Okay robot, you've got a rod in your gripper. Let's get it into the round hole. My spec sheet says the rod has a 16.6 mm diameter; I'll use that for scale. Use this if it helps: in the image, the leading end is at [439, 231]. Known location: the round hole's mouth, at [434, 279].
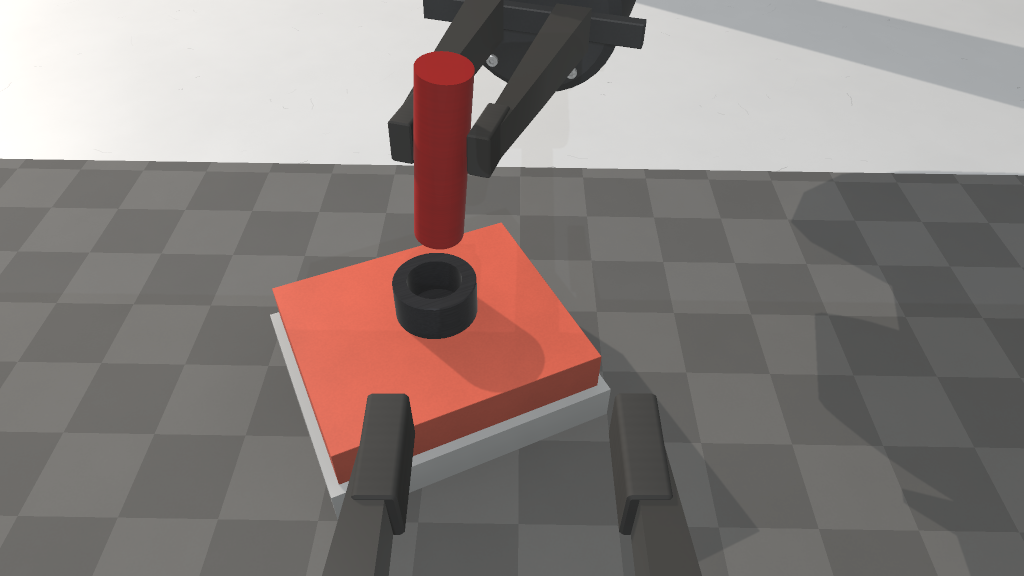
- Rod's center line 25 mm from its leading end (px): [440, 173]
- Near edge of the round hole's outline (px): [435, 298]
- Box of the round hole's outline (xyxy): [406, 261, 462, 298]
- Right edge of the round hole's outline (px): [461, 277]
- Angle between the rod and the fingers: 94°
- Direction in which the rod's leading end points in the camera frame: [-0.10, 0.66, 0.75]
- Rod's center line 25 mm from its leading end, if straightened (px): [434, 169]
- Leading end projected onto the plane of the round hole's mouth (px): [443, 286]

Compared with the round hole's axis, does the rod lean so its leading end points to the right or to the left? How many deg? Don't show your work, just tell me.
4° left

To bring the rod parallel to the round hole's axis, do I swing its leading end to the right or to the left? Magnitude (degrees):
4° right

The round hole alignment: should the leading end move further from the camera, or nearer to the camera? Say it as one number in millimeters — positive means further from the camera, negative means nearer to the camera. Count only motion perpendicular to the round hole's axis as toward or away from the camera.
+4.1

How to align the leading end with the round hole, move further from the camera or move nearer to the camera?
Further

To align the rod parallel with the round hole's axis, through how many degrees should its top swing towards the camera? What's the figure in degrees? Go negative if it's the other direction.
-6

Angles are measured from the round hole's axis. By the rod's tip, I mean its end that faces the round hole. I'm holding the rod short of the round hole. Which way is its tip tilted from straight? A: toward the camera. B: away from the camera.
B
